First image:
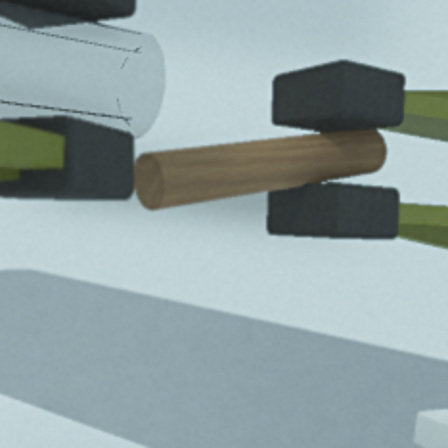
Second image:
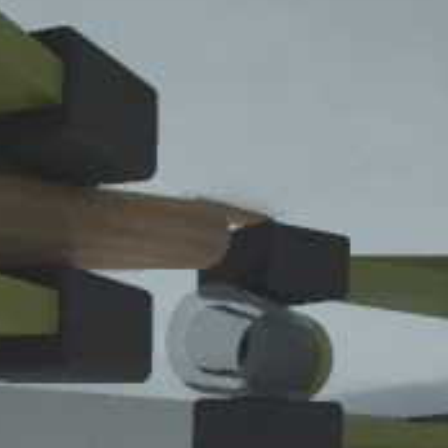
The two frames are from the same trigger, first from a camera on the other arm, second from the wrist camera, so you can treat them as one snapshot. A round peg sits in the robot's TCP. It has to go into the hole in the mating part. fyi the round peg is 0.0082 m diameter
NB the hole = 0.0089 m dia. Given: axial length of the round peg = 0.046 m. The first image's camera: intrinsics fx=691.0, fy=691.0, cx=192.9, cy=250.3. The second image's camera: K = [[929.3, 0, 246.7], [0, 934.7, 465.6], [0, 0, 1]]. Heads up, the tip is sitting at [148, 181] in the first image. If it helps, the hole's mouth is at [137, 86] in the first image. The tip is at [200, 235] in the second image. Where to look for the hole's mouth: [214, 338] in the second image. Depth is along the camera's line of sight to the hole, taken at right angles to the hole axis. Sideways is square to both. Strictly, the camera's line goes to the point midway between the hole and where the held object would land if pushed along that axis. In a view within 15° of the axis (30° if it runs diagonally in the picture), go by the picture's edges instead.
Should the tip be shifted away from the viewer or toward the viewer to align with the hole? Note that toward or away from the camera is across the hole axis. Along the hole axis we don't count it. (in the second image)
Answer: Toward
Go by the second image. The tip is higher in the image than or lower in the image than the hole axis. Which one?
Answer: Higher
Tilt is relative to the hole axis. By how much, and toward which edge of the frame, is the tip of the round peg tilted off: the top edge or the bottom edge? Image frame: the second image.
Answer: 9.9° toward the top edge
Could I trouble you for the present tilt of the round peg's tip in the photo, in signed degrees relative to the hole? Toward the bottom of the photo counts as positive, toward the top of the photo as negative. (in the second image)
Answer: -9.9°
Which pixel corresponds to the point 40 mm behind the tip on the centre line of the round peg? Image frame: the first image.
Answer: [346, 153]
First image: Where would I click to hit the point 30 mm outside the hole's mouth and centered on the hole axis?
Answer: [300, 114]
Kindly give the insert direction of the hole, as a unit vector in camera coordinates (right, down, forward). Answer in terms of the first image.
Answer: [-0.82, -0.01, -0.58]
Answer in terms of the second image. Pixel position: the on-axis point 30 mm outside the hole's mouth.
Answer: [82, 304]
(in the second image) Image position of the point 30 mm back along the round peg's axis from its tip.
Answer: [61, 227]
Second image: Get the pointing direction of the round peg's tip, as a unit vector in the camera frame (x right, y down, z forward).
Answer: [0.39, -0.20, 0.90]
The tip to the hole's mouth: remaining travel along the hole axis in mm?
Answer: 2.7 mm
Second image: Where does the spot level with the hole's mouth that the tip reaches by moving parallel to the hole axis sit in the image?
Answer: [209, 239]
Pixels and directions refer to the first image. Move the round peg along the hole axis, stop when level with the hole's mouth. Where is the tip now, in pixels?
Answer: [130, 180]
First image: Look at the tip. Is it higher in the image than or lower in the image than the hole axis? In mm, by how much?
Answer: Lower, 12.5 mm
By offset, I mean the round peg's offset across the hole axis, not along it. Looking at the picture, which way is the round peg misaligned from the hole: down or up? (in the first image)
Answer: Down
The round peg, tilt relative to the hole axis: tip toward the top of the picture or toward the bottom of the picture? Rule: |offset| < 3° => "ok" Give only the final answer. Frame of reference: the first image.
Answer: Down
